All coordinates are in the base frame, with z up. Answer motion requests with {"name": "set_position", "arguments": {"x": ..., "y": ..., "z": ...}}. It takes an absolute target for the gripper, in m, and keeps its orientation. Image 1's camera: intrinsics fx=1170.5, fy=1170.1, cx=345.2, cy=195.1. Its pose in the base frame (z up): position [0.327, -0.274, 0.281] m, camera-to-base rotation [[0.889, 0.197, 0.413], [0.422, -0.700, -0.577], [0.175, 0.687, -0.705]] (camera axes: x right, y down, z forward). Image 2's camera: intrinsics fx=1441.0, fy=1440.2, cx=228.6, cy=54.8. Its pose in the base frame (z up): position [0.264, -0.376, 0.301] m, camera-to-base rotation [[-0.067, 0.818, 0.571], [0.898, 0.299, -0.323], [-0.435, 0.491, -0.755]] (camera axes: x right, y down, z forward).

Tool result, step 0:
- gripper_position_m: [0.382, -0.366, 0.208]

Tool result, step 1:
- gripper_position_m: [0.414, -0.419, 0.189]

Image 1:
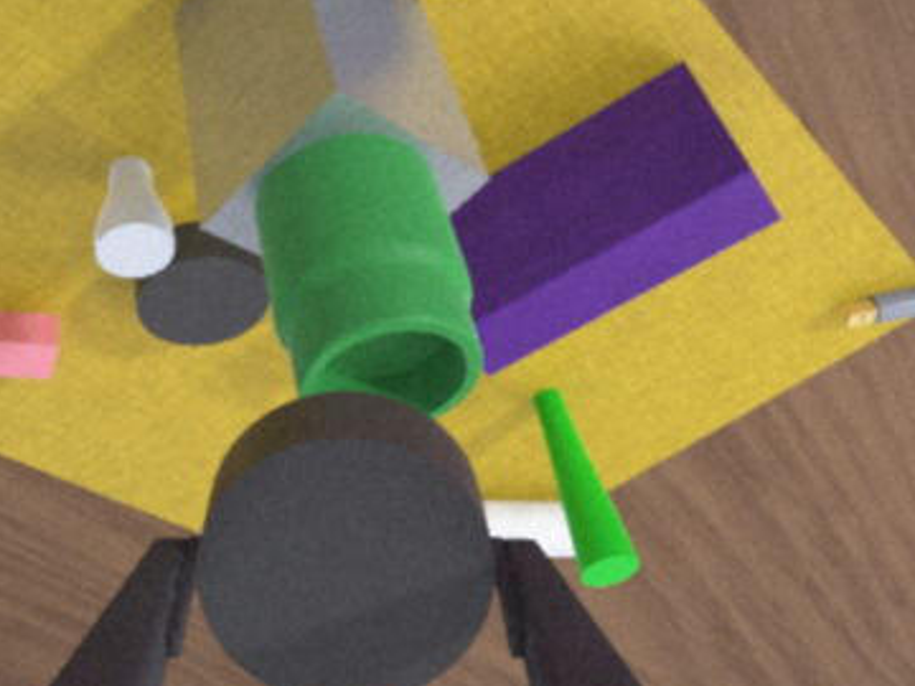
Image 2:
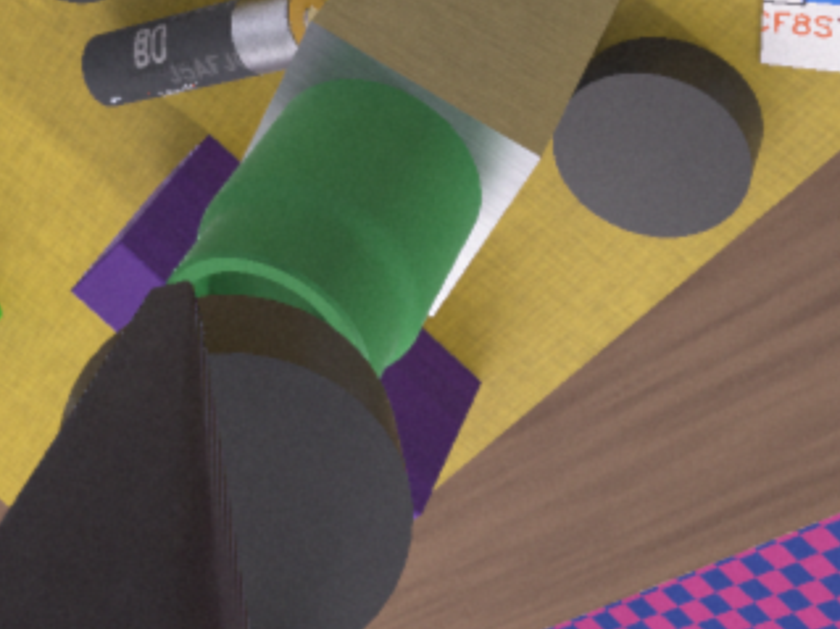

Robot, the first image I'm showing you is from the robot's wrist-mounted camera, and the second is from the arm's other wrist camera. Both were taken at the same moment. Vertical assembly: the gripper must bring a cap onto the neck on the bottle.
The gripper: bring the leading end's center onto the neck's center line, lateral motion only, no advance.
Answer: {"name": "set_position", "arguments": {"x": 0.438, "y": -0.431, "z": 0.189}}
